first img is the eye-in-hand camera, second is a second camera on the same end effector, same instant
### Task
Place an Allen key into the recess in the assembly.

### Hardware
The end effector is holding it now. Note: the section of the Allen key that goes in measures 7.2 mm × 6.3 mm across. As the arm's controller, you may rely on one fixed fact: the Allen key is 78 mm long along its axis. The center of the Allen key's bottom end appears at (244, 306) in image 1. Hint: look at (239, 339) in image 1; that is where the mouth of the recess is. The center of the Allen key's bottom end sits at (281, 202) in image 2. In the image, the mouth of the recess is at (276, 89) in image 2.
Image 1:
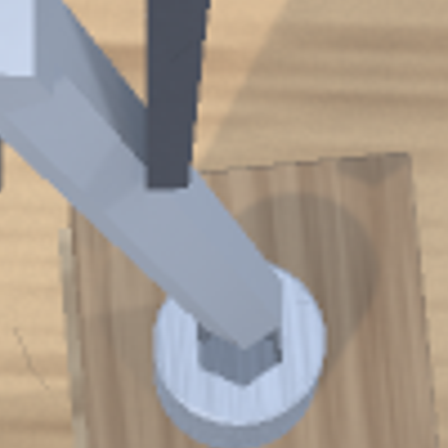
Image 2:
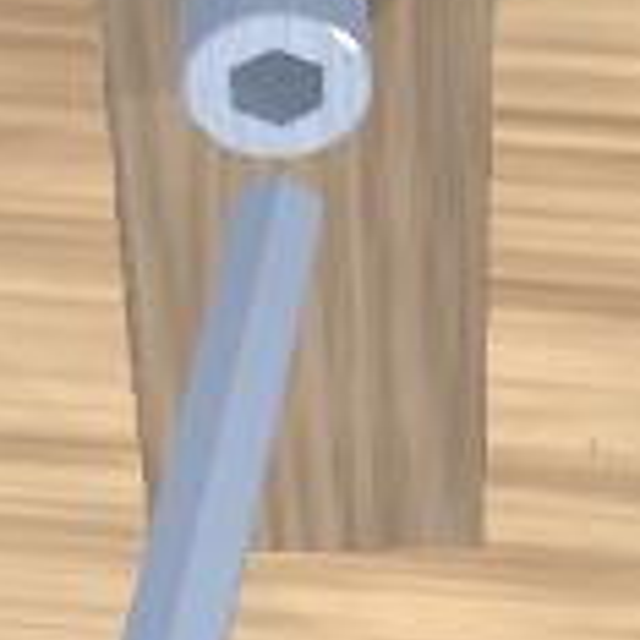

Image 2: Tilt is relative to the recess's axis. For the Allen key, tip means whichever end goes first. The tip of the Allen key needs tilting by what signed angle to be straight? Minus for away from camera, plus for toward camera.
-5°

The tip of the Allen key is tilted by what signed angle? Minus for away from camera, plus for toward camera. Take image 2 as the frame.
+5°

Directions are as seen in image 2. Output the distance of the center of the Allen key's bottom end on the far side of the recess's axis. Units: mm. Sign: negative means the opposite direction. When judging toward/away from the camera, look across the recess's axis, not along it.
0.7

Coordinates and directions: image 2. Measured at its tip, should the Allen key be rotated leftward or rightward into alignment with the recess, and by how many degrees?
Leftward, 12°

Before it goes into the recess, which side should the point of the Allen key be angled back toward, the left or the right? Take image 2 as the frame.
It should be angled back toward the left.
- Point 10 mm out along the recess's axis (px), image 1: (243, 304)
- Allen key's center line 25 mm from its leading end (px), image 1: (182, 239)
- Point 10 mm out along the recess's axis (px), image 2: (280, 179)
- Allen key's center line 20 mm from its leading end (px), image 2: (228, 422)
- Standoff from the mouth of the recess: 11.8 mm
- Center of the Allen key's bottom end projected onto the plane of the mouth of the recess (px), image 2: (276, 96)
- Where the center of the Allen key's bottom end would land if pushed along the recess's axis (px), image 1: (239, 347)

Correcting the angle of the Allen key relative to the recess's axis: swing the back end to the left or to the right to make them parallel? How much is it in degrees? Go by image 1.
Right, 11°

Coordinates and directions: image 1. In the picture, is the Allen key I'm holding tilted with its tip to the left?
No

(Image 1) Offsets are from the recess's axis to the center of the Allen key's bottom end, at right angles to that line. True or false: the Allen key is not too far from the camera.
True
